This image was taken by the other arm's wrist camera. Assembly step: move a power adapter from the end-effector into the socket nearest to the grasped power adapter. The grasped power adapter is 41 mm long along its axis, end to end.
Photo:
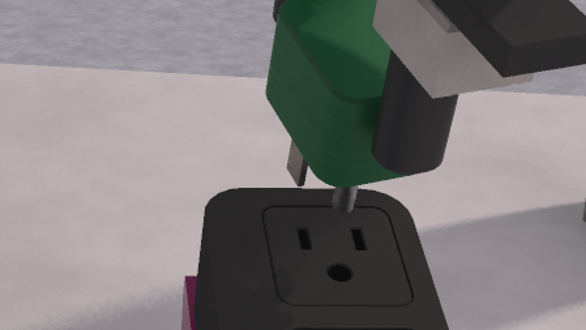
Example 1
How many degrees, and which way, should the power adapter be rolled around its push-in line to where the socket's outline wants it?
15.4° clockwise.
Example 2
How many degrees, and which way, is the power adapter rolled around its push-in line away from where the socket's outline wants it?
15.4° counterclockwise.
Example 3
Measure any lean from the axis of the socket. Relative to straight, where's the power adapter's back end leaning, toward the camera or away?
It's leaning toward the camera.
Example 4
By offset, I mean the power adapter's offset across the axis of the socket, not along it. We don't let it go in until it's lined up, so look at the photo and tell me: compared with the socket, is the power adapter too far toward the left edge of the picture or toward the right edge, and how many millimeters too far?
Toward the left edge, 3.6 mm
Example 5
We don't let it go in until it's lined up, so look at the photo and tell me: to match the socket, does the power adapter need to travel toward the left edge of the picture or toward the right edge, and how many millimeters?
Toward the right edge, 3.6 mm
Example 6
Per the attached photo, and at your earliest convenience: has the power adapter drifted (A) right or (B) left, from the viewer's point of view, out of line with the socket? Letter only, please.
B
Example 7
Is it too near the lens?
Yes
